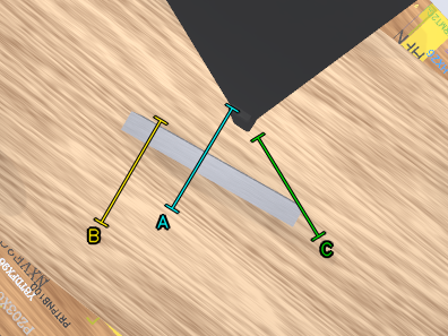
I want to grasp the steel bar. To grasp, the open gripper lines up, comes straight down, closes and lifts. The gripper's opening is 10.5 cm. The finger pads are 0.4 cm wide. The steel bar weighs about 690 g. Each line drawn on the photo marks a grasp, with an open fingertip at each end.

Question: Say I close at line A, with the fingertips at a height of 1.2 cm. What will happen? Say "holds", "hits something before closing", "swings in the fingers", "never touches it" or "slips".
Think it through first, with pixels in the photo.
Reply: Open fingertips: (172, 208) and (232, 108)
Way in: clear.
The fingers overlap it by 1.7 cm from their tips.
Width at the pads: 1.7 cm
Once gripped, the pads press on it head-on.
Weight: about 690 g
Center of mass: (213, 168), 1.4 cm horizontally from the middle of where it's gripped
The pads can hold that.
Answer: holds
